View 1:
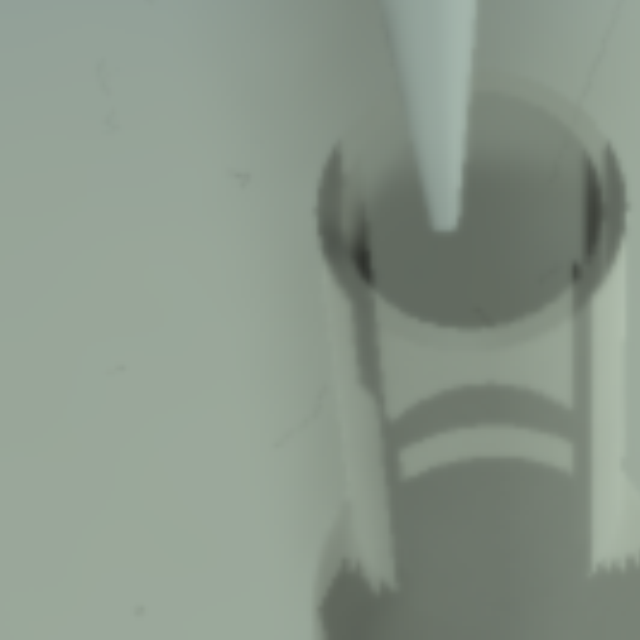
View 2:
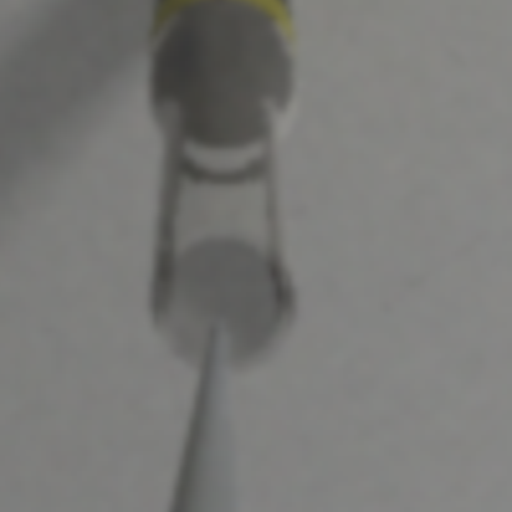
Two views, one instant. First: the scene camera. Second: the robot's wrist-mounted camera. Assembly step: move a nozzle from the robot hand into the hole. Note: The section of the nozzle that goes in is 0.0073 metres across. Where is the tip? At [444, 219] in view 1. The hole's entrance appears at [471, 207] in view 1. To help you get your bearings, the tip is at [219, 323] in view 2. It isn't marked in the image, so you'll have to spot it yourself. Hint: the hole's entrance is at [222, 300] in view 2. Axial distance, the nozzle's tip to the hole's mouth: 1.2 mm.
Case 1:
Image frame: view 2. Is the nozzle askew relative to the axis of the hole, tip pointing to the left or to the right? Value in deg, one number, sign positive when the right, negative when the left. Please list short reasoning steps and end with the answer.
Tip at [219, 323]
20 mm back along its center line: [210, 435]
If it were straight, that would be at [219, 444]
The difference has a component of 8.3 px to the left
At about 10.04 px/mm, that's 8.3 / 10.04 = 0.8 mm
Its rear end leans asin(0.8 / 20) = 2° that way, so its tip points to the right
So: 2

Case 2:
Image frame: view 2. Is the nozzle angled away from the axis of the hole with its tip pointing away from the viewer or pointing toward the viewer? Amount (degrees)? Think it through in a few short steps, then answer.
Tip at [219, 323]
20 mm back along its center line: [210, 435]
If it were straight, that would be at [219, 444]
The difference has a component of 7.8 px toward the viewer
At about 10.45 px/mm, that's 7.8 / 10.45 = 0.7 mm
Its rear end leans asin(0.7 / 20) = 2° that way, so its tip points away from the viewer
So: 2° away

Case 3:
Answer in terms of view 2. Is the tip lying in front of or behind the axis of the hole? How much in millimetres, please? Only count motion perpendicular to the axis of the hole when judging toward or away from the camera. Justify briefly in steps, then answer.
View 2: tip at [219, 323], hole at [222, 300]
View 1: tip at [444, 219], hole at [471, 207]
Let g be the gap along the axis, d the offset away from view 2's camera, and s the offset to the right in view 2
s ≈ -0.3 mm
In view 2 it looks 2.2 mm out along the axis: 0.49 g + 0.87 d = 2.2
In view 1 it looks -0.6 mm out along the axis: 0.44 g - 0.68 d - 0.58 s = -0.6
Solving: g = 1.1 mm, d = 1.9 mm
So: 1.9 mm behind
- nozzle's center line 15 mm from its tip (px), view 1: [432, 70]
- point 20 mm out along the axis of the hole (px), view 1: [462, 24]
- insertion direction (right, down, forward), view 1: [-0.01, 0.60, 0.80]
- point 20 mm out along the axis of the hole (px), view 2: [222, 416]
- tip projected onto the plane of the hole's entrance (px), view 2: [219, 316]
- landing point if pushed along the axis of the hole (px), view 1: [444, 229]
